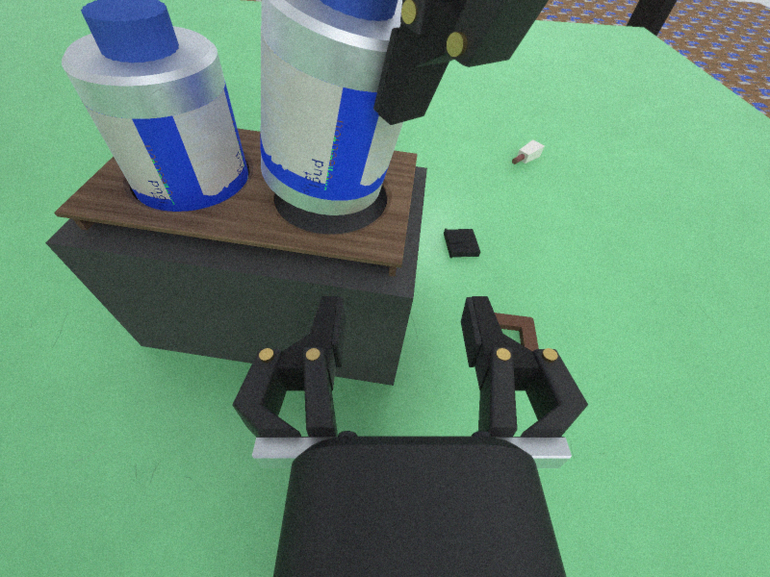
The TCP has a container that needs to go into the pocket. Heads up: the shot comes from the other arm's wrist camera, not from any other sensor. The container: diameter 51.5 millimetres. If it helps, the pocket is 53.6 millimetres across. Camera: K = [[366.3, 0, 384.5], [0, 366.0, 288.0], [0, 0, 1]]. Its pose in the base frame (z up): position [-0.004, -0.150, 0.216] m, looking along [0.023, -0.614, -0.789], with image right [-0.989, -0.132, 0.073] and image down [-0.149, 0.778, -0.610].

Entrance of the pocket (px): (331,192)
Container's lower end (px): (322,175)
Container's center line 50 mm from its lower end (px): (343,54)
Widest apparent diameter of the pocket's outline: 114 px
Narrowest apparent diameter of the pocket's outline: 72 px
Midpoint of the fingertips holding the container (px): (340,63)
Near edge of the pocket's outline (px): (334,231)
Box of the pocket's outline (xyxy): [273, 160, 387, 231]
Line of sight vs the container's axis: 52 degrees
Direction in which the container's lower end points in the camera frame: [-0.27, 0.56, 0.79]
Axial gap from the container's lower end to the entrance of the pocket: 13.1 mm
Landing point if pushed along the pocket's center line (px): (324,199)
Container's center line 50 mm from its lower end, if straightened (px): (313,46)

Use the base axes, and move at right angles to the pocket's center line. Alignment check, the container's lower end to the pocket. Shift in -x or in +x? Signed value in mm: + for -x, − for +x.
2.0

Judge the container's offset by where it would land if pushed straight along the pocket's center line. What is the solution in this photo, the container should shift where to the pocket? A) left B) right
B

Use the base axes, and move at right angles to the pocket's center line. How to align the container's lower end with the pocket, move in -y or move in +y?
-y

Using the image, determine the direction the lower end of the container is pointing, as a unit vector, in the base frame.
[0.20, -0.01, -0.98]

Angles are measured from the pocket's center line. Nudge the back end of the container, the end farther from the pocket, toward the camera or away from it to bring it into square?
Away from it

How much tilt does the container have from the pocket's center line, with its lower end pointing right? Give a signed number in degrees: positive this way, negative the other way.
-11

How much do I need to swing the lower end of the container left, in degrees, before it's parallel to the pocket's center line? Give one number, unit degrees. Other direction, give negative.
-11

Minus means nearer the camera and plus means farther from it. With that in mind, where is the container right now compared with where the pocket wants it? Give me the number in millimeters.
-5.1 mm

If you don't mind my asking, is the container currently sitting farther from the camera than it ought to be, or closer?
closer

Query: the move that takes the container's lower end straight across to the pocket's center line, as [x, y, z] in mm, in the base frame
[-2.0, -5.8, 0.0]
